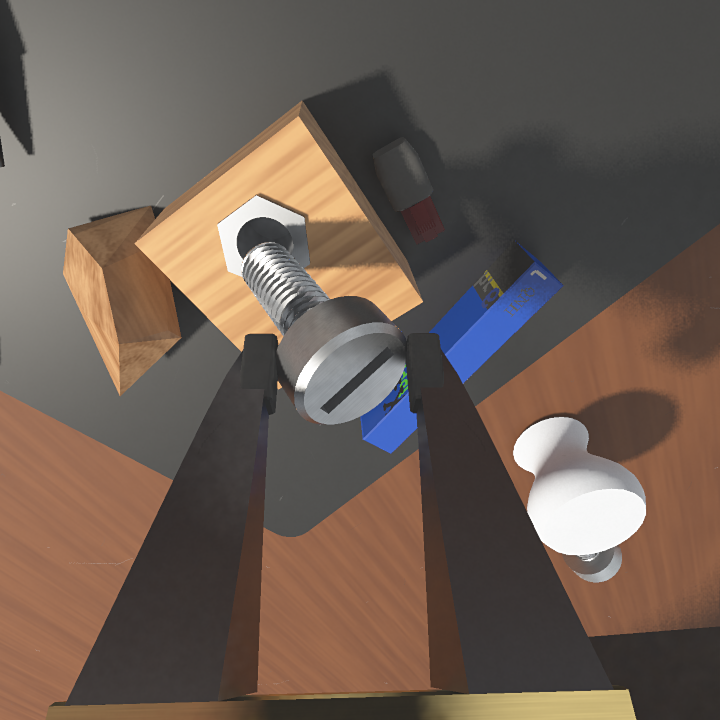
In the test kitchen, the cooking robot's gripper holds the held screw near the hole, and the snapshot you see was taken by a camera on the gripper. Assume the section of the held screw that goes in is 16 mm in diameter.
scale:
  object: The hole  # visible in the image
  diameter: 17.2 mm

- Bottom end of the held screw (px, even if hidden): (265, 265)
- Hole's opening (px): (265, 244)
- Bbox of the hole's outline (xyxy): [236, 217, 293, 271]
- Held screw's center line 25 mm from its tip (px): (302, 311)
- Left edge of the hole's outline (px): (236, 237)
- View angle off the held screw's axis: 38°
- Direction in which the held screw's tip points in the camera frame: [-0.51, -0.61, 0.61]
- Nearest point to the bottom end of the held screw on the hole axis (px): (262, 254)
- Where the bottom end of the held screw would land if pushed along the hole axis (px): (267, 255)
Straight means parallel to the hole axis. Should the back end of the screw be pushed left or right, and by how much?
Left, 29°
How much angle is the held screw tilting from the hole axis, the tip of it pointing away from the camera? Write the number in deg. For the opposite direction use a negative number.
-1
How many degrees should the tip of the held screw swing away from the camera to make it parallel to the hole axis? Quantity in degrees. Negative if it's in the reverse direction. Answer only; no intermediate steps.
1
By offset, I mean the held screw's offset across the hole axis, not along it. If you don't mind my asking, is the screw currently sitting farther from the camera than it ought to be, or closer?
farther
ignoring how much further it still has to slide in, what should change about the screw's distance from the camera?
make it closer
